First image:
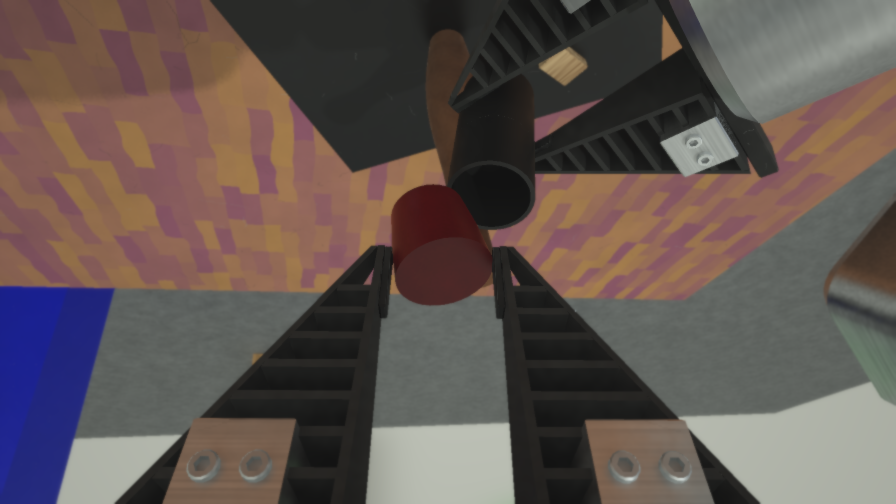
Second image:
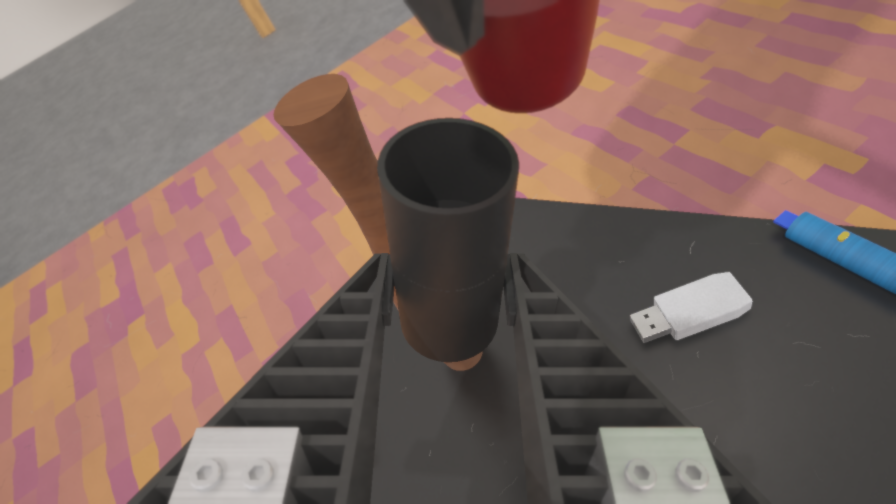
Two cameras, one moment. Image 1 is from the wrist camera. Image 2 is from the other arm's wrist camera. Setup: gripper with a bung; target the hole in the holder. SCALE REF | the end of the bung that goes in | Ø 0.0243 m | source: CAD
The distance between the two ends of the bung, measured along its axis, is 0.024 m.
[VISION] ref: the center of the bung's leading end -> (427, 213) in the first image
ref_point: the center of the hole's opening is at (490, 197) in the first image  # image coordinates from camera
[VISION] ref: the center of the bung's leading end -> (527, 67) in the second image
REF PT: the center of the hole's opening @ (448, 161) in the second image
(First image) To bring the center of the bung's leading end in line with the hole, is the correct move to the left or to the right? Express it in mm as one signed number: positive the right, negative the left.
18
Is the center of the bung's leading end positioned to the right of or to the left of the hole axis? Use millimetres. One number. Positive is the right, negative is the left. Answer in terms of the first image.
-18
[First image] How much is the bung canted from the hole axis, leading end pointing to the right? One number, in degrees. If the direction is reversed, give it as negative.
-18
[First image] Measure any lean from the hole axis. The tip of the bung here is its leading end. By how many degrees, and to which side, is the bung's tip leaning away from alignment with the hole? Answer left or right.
18 degrees, left
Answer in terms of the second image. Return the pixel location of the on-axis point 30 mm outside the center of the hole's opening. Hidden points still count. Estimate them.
(447, 11)
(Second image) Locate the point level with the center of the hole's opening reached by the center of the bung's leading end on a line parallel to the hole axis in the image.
(519, 128)
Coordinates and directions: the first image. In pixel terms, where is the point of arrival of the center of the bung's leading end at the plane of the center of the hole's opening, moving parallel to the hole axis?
(434, 182)
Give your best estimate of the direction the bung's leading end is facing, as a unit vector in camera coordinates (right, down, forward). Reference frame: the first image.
[-0.21, -0.70, 0.68]
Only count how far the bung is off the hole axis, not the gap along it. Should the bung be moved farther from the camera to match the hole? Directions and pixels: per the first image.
Yes
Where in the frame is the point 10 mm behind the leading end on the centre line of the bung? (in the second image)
(523, 24)
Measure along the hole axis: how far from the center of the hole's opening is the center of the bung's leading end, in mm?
14 mm
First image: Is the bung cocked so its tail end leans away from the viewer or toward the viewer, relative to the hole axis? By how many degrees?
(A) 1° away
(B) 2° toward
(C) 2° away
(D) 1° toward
B
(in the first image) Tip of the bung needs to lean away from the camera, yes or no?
No
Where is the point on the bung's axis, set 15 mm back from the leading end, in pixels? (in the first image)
(438, 250)
